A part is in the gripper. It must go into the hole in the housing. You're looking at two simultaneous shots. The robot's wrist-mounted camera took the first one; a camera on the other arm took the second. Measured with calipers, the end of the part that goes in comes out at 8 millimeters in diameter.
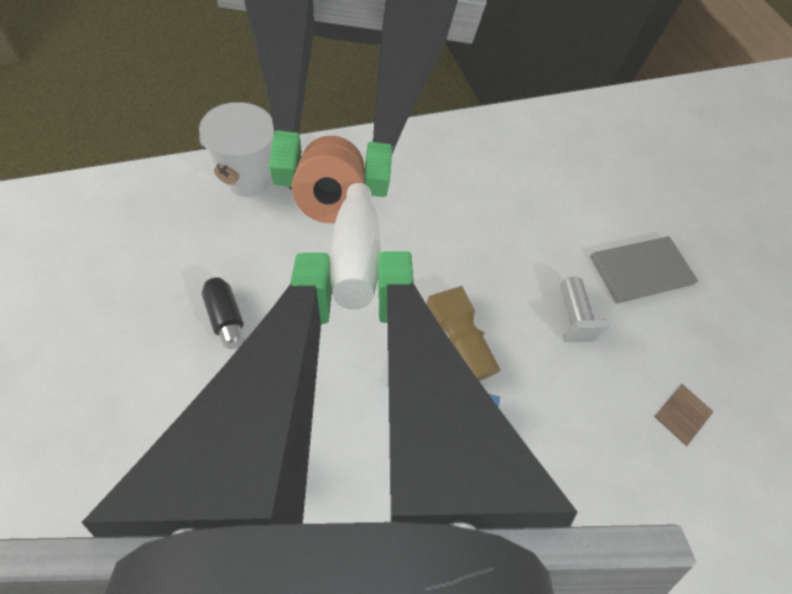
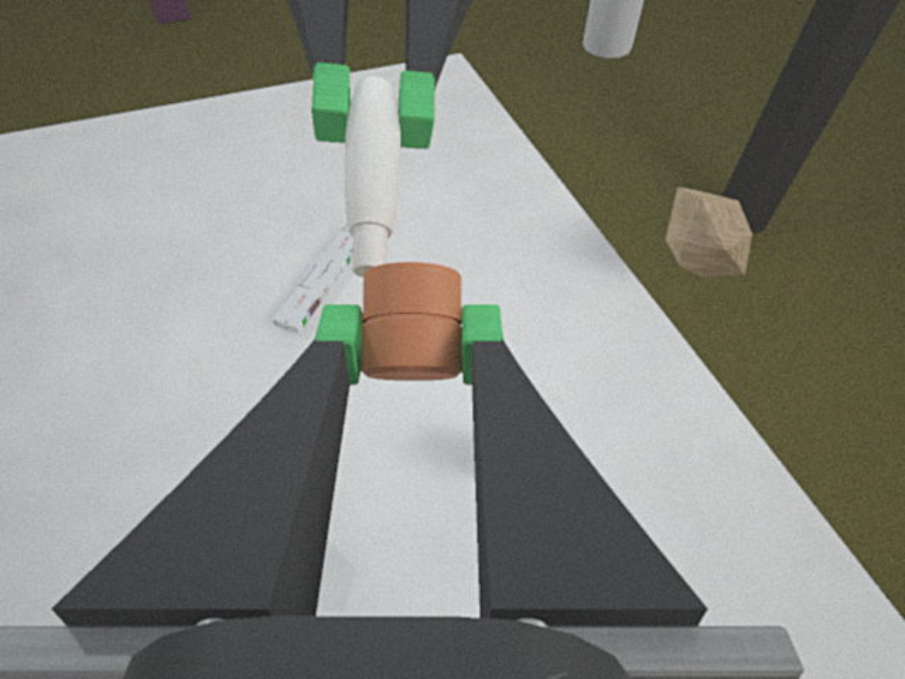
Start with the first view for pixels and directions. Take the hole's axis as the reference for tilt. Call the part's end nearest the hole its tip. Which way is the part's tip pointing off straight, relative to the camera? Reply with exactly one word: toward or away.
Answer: toward
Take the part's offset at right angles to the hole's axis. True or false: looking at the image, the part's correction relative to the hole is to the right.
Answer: False
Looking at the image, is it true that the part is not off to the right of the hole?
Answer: No
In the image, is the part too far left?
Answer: No
